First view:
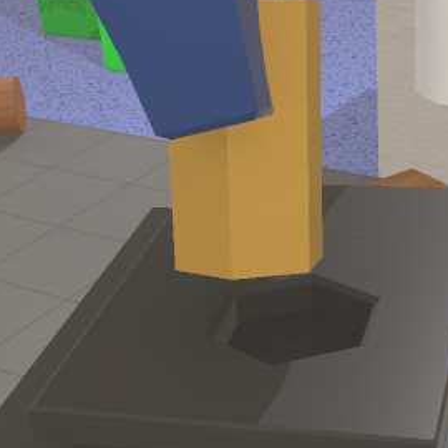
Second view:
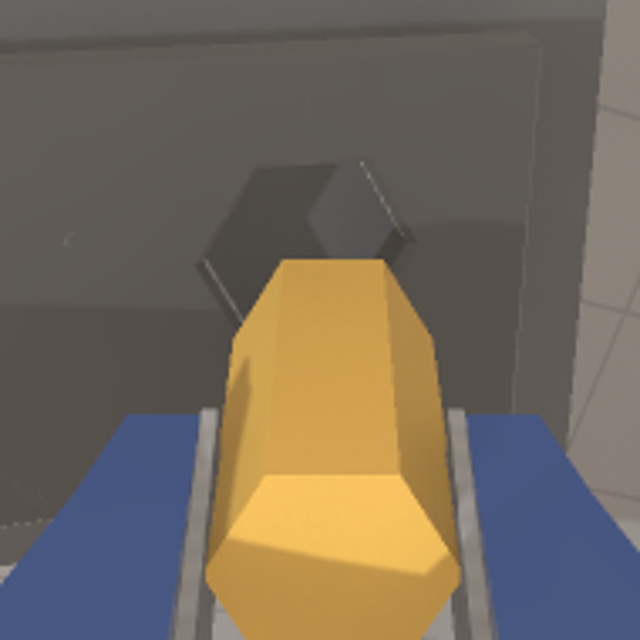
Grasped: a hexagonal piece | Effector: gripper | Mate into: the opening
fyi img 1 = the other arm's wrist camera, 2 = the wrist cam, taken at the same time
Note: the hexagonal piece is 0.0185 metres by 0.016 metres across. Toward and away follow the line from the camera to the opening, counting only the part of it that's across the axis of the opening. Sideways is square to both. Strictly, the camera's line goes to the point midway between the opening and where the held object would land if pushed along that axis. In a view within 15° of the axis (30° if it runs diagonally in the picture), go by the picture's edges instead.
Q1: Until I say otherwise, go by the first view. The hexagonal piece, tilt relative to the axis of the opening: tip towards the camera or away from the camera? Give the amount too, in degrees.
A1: 16° towards
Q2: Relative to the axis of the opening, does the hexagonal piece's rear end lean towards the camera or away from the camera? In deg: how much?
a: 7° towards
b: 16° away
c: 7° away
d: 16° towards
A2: b
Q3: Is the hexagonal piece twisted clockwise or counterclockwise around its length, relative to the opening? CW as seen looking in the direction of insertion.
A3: Counterclockwise
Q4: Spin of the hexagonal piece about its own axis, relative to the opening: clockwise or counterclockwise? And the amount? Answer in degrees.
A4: 3° counterclockwise
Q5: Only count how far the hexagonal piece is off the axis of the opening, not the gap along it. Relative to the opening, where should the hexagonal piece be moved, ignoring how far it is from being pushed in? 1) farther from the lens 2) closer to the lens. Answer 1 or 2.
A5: 2
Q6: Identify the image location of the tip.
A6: x=250, y=263
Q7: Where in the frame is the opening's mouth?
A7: x=293, y=316
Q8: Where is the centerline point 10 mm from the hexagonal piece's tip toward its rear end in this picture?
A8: x=247, y=178
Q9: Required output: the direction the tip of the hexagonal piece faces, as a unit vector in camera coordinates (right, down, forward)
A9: [0.03, 0.94, 0.33]
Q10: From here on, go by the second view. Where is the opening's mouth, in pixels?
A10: x=309, y=254
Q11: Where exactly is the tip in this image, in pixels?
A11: x=333, y=339
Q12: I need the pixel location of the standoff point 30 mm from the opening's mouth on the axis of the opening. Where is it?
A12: x=410, y=441
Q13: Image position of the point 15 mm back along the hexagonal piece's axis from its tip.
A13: x=333, y=442
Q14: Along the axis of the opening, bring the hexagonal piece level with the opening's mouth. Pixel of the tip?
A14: x=312, y=299
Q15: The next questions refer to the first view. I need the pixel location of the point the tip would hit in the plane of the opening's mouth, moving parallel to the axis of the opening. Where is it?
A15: x=255, y=316
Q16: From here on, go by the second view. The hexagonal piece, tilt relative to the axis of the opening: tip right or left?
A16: Right
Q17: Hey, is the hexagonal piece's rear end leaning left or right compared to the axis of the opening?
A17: Left
